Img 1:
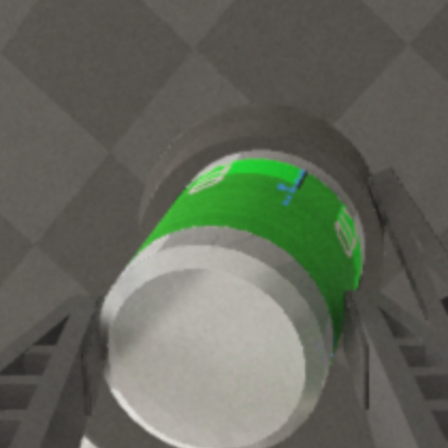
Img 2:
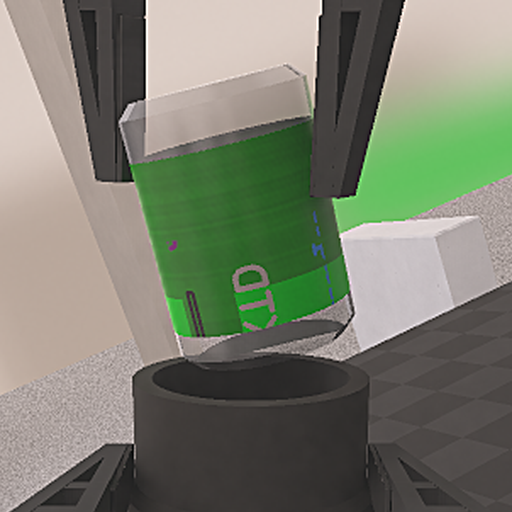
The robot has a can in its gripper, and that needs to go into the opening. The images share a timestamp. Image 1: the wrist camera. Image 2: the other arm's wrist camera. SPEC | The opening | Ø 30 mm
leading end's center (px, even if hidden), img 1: [270, 239]
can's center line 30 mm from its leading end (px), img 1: [222, 330]
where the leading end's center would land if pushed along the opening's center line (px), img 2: [270, 371]
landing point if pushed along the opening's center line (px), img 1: [270, 232]
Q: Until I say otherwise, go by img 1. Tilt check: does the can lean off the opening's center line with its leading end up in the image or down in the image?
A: up
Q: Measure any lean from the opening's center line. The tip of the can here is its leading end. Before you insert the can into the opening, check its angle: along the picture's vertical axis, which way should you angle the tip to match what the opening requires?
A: Down
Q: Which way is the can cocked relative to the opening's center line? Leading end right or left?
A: right
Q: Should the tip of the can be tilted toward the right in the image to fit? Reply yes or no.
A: no
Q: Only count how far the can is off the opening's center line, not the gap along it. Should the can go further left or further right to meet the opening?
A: left
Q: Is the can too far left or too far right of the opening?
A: right
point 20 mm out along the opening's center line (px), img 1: [258, 298]
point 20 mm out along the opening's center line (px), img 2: [250, 241]
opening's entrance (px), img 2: [250, 376]
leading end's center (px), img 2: [270, 343]
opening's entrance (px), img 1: [260, 259]
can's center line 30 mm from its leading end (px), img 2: [223, 144]
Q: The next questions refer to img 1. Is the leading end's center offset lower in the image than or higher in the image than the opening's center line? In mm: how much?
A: higher, 4.1 mm
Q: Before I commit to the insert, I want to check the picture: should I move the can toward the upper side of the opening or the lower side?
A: Move it toward the lower side in the picture.
